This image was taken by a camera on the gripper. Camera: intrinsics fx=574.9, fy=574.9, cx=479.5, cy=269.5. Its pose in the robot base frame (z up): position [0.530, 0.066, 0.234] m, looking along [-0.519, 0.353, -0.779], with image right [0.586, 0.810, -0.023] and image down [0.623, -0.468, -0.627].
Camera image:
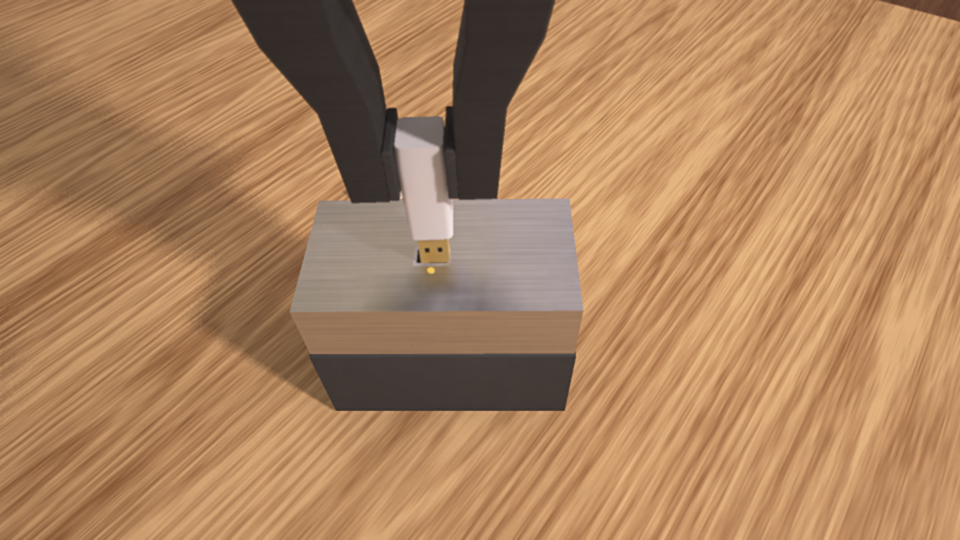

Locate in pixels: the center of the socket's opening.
x=432, y=252

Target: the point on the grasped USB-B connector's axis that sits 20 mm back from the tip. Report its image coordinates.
x=429, y=203

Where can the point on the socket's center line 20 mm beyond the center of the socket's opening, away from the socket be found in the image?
x=425, y=202

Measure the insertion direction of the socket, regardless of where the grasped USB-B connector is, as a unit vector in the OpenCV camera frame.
[0.02, 0.63, 0.78]

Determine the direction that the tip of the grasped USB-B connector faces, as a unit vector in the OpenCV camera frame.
[0.03, 0.62, 0.78]

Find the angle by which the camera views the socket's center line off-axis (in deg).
41

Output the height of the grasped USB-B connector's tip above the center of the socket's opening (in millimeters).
0.2

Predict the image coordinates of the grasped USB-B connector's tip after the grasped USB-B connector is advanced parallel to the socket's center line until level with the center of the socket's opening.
x=435, y=253

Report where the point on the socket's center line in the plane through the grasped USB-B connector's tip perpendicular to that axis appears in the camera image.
x=432, y=252

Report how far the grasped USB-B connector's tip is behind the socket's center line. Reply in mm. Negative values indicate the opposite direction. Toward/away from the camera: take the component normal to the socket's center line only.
-0.6

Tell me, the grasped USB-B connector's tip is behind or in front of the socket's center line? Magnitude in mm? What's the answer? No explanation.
0.6 mm in front

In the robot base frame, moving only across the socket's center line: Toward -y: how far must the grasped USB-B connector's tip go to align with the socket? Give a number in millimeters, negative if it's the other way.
0.6

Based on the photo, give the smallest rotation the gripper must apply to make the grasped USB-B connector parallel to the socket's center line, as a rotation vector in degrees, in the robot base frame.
[0, 0, 0]

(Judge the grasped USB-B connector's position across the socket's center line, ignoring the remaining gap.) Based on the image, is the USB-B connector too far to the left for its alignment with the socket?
No

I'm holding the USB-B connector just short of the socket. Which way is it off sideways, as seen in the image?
Right.

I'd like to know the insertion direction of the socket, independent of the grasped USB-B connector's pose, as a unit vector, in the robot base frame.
[0.00, 0.00, -1.00]

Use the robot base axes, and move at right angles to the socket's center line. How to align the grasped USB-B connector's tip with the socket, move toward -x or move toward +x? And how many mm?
0.9 mm -x

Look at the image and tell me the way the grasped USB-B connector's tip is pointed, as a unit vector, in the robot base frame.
[0.00, 0.01, -1.00]

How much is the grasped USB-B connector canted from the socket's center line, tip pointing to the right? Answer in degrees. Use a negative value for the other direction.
0
